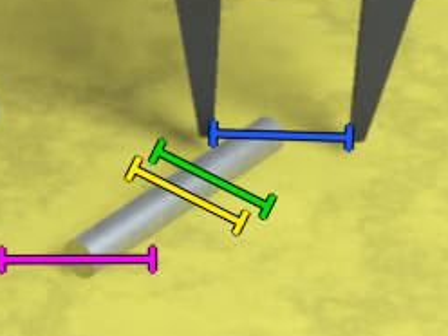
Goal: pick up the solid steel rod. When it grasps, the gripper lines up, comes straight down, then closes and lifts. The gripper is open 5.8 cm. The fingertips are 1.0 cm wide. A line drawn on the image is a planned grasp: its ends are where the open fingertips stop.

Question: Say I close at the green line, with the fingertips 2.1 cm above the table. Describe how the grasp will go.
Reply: The fingers miss it, and close on air.
